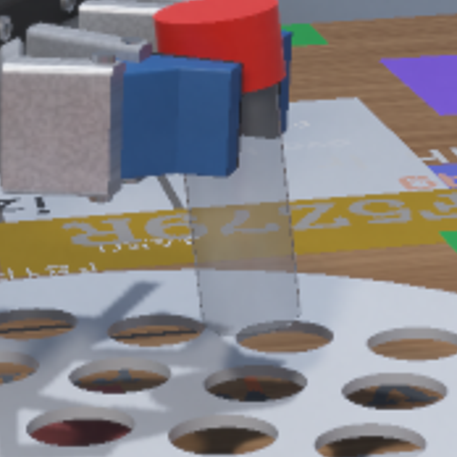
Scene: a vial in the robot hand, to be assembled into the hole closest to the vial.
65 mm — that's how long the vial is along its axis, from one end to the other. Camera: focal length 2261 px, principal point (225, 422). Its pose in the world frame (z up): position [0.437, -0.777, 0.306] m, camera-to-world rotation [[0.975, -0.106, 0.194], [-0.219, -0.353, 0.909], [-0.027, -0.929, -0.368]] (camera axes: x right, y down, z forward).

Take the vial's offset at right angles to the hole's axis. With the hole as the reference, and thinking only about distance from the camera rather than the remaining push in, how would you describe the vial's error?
Closer to the camera than the target
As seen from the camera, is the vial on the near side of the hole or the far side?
near
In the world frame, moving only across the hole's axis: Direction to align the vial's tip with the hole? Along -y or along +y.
+y
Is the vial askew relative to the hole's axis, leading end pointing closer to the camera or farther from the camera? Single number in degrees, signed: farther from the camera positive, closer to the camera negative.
0
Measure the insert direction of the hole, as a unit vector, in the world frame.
[0.00, 0.00, -1.00]
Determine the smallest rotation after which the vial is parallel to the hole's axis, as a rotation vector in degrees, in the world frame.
[1, 5, 0]
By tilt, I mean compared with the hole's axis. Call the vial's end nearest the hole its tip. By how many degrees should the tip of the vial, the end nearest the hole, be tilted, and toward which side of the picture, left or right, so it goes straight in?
5° to the left
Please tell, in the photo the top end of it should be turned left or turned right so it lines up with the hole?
right
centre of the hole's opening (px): (255, 383)
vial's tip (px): (252, 321)
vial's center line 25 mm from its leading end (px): (238, 205)
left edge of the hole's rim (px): (203, 384)
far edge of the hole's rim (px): (255, 365)
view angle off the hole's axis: 69°
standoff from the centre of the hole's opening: 15.8 mm
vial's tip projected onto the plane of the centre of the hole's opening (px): (253, 392)
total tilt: 5°
